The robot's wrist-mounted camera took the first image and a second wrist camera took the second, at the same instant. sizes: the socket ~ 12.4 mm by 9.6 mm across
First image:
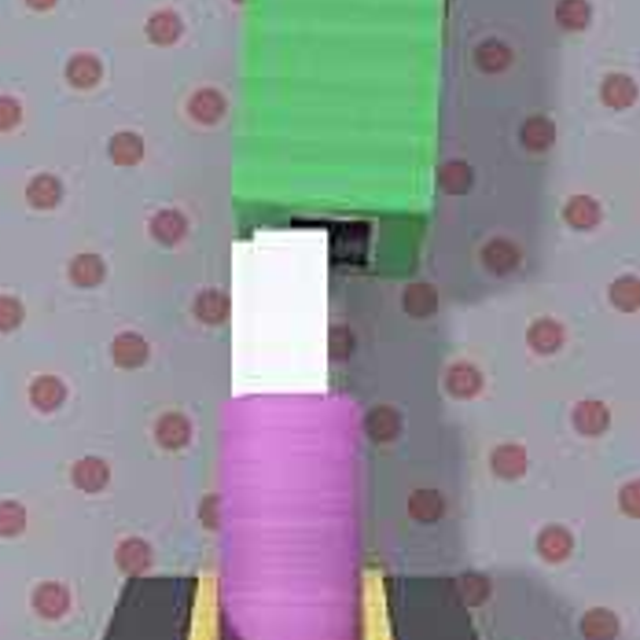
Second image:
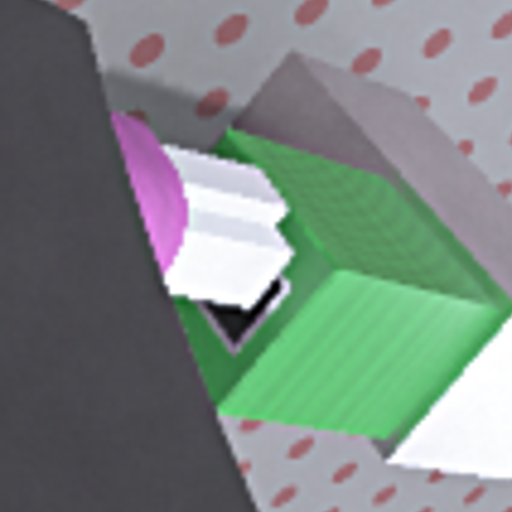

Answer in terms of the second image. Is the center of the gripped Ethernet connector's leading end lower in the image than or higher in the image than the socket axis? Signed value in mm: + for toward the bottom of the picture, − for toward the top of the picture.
-3.3
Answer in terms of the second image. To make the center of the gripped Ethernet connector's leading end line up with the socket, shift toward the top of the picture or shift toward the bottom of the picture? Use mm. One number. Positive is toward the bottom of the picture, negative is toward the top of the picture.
3.3
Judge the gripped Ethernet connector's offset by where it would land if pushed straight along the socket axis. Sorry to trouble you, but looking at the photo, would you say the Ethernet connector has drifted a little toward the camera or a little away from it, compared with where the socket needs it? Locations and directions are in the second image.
toward
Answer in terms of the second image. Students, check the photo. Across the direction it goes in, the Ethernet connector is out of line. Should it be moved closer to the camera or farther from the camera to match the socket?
Farther
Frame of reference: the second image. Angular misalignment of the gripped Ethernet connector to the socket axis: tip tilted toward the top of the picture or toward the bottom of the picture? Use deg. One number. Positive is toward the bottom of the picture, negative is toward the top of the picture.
-1
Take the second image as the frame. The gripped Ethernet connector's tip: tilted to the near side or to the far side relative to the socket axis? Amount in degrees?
near side, 4 deg
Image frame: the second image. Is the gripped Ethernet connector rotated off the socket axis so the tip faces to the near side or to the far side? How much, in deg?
near side, 4 deg
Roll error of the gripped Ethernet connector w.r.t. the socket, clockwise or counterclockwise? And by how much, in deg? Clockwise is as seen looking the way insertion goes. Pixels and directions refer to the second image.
clockwise, 1 deg
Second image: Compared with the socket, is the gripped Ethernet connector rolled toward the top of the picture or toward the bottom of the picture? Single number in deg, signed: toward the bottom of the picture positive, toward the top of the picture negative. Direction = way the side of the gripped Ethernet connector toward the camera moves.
1
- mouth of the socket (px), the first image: (330, 243)
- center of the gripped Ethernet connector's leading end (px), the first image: (290, 248)
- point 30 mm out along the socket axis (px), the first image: (311, 559)
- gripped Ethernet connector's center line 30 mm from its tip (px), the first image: (290, 565)
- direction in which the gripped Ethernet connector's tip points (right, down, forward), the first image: [0.00, -1.00, 0.02]
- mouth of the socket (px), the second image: (221, 266)
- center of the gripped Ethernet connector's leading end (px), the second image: (240, 233)
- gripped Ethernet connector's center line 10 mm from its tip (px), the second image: (165, 216)
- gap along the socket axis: 0.6 mm
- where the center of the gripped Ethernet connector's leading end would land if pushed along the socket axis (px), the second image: (244, 234)
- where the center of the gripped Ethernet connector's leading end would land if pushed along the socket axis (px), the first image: (290, 242)
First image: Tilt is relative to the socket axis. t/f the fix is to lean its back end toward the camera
true
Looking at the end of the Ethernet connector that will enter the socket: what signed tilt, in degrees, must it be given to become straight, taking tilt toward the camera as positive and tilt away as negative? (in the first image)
-3°
